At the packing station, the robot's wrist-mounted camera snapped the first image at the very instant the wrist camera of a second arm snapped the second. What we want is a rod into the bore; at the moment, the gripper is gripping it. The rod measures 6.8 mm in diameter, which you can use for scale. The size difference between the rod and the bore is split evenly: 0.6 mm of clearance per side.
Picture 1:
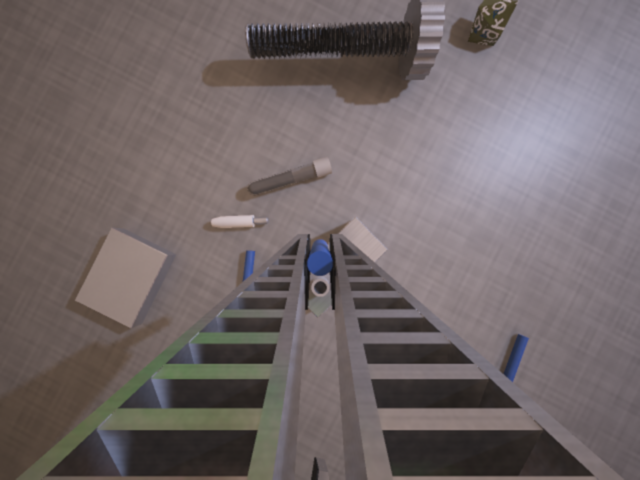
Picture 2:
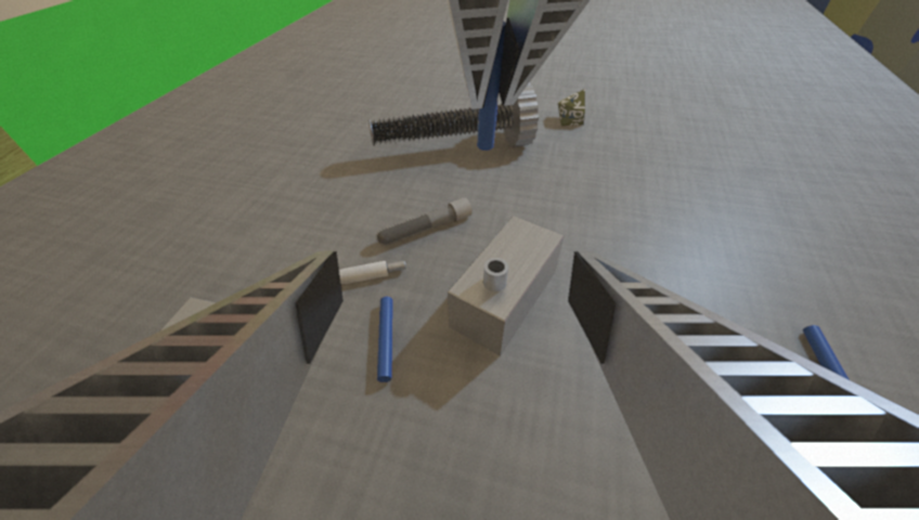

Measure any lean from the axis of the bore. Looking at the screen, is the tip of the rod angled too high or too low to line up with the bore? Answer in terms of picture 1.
Too high
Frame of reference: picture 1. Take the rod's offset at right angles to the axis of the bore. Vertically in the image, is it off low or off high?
High
